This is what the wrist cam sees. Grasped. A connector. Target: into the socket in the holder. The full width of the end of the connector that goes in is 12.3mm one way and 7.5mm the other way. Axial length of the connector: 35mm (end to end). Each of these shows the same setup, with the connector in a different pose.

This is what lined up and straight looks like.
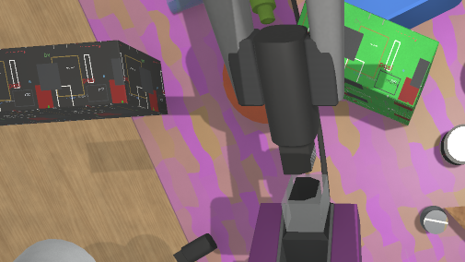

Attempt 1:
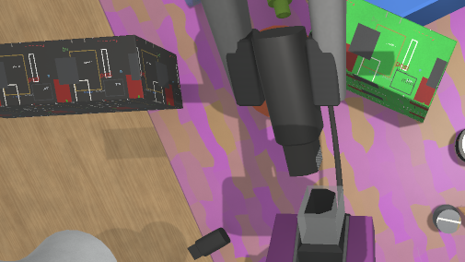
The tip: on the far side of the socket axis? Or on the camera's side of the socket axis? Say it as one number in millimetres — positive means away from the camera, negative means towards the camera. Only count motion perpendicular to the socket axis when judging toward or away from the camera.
1.3
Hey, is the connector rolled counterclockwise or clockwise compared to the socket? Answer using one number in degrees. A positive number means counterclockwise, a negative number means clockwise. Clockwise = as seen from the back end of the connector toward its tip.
2
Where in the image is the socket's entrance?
(320, 200)

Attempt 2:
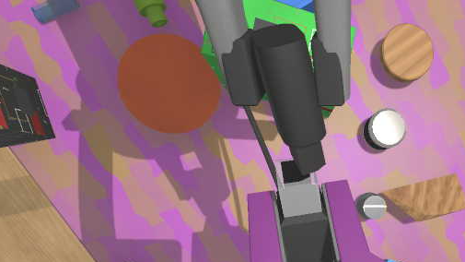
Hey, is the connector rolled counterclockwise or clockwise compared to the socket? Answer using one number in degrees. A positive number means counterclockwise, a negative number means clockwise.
9
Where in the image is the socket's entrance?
(295, 170)

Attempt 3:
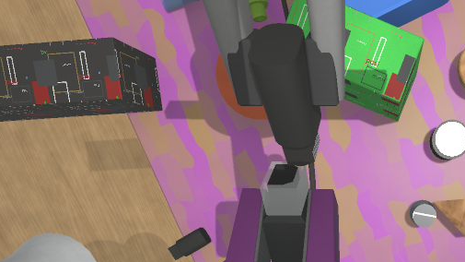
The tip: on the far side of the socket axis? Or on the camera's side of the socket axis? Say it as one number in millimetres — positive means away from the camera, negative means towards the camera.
-5.0
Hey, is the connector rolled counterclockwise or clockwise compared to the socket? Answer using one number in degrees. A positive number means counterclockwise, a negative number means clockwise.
-5
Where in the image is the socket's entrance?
(283, 174)

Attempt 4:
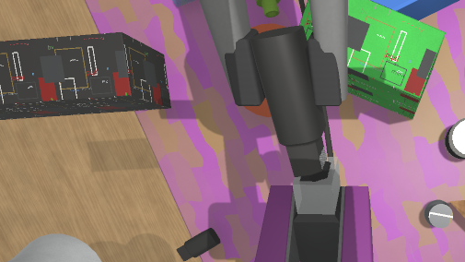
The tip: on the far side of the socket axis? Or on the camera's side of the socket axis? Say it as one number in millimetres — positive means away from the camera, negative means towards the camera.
-4.2
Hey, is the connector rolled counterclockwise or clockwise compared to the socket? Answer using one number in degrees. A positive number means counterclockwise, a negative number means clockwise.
0
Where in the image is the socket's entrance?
(316, 170)

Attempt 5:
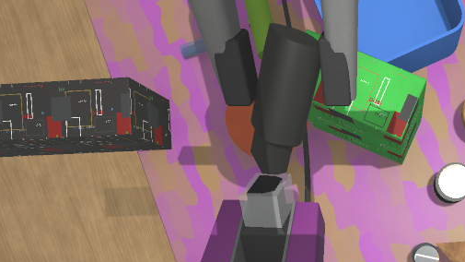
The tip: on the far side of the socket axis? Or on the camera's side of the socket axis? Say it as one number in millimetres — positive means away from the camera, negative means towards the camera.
-5.0
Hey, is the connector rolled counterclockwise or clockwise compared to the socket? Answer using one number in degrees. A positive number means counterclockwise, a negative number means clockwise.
32
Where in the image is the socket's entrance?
(266, 184)

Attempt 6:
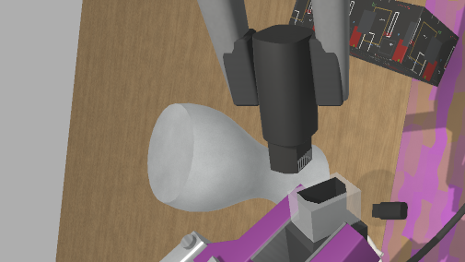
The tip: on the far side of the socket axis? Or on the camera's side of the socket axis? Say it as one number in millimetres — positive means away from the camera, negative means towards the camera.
14.0
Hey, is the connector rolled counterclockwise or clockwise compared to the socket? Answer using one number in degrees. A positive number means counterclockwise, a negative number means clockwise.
30
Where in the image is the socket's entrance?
(324, 190)

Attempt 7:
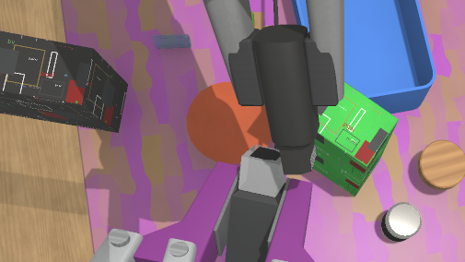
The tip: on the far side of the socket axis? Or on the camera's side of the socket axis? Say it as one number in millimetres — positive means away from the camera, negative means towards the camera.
-12.3
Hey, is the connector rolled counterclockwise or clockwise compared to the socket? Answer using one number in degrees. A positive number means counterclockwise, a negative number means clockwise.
-1
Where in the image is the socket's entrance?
(267, 154)
